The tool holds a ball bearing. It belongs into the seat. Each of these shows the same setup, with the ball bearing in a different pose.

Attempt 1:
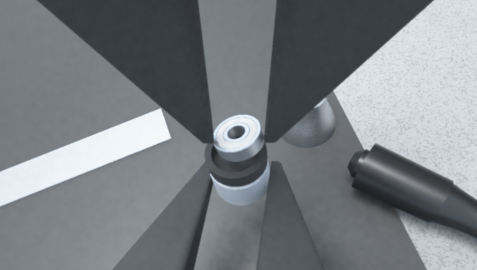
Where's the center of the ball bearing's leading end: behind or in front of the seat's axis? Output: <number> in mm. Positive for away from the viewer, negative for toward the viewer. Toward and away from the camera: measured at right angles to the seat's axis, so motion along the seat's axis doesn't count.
-0.5
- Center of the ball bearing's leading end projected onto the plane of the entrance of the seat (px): (242, 150)
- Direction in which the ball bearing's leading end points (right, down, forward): [0.33, 0.64, 0.69]

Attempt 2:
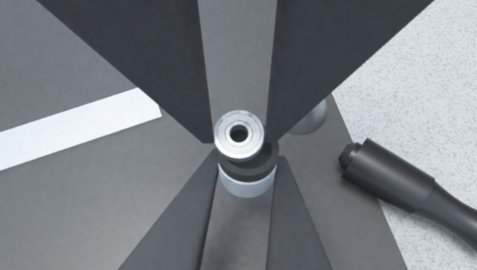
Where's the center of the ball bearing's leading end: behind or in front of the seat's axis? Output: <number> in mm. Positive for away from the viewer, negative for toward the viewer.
0.1
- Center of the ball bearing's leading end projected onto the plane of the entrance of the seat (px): (239, 146)
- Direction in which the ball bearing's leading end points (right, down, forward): [0.08, 0.27, 0.96]

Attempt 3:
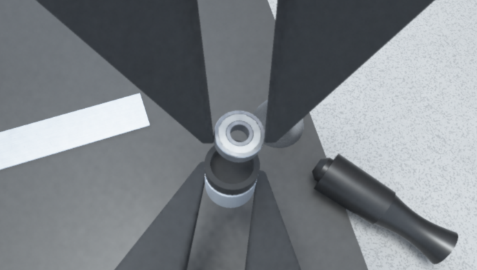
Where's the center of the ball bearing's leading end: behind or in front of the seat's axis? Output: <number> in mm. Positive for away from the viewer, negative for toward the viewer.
-1.4
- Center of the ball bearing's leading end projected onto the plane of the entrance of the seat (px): (234, 167)
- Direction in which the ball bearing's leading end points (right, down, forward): [-0.05, 0.34, 0.94]

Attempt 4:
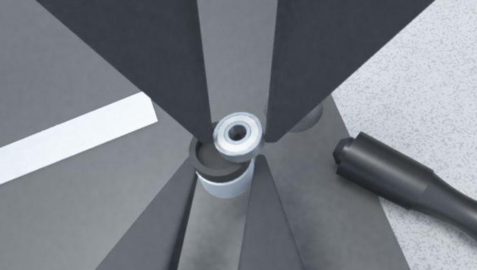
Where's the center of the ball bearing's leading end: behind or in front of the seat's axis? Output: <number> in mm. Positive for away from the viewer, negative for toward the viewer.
-1.7
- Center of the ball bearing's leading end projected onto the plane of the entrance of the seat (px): (241, 145)
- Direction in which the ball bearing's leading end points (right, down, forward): [0.28, 0.48, 0.83]

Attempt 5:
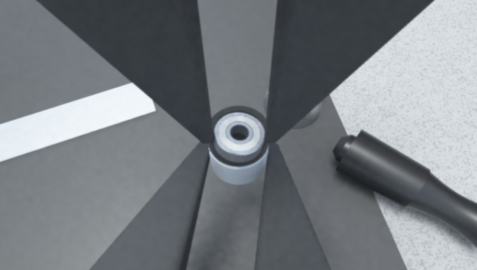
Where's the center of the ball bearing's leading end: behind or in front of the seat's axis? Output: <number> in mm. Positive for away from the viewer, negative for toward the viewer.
-5.0
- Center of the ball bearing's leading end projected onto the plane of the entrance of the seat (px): (238, 142)
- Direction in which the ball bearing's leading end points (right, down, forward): [-0.04, 0.51, 0.86]

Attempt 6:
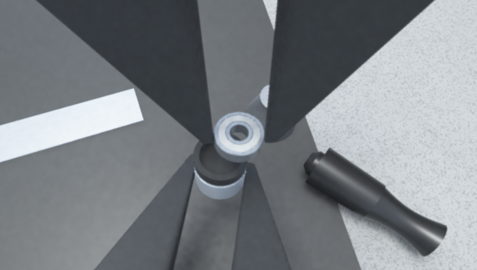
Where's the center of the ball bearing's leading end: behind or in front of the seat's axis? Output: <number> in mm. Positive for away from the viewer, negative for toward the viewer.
-5.6
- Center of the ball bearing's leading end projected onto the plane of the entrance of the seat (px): (234, 167)
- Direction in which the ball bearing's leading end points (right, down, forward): [0.00, 0.48, 0.88]

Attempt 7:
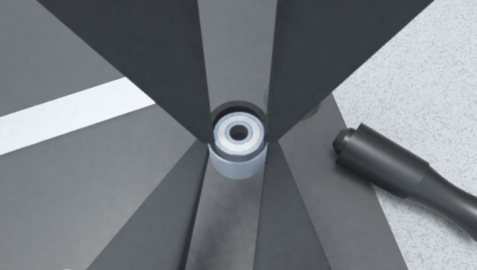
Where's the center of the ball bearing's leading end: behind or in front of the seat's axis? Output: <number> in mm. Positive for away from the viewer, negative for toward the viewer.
-6.4
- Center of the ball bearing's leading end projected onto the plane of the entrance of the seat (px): (239, 140)
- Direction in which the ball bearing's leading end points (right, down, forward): [0.08, 0.49, 0.87]

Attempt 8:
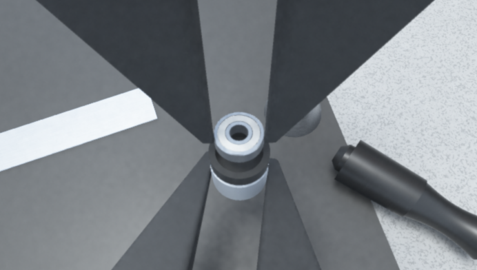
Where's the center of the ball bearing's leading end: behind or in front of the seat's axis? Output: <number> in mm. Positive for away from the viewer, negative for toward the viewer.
0.0
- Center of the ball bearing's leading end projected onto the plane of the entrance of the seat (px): (239, 150)
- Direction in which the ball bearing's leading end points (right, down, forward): [0.07, 0.48, 0.87]
